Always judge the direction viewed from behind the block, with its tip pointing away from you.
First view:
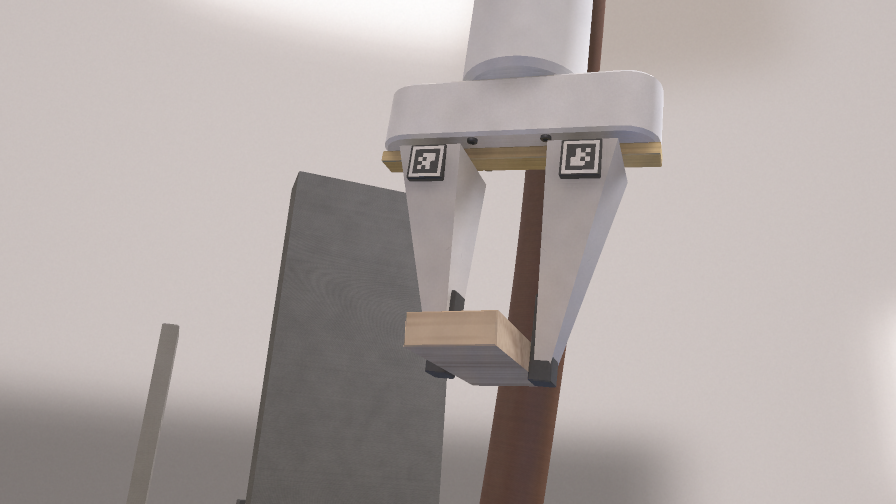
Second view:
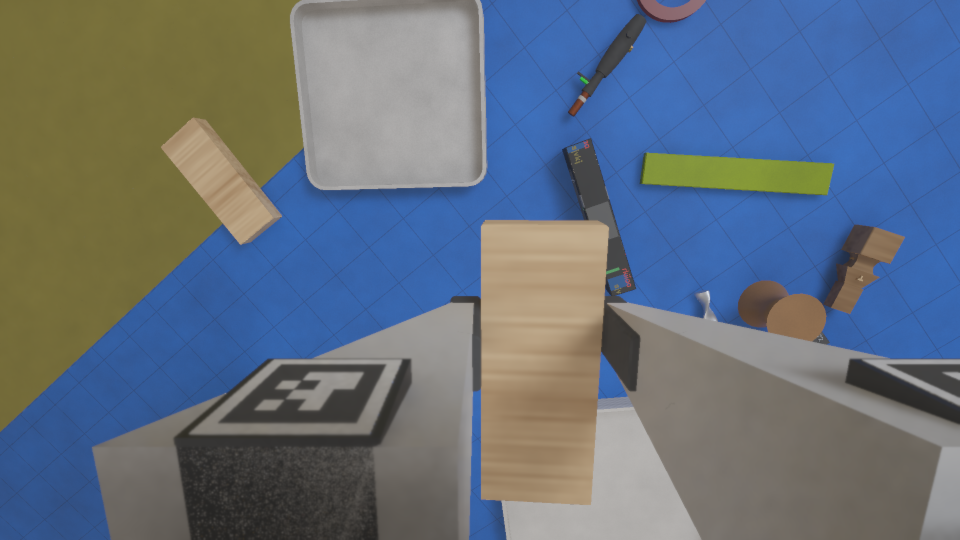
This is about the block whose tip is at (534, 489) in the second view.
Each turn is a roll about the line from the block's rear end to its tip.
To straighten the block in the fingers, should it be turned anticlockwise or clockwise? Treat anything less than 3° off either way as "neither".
anticlockwise

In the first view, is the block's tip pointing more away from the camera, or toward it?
toward

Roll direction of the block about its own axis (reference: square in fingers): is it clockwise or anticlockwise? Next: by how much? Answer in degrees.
clockwise, 4°
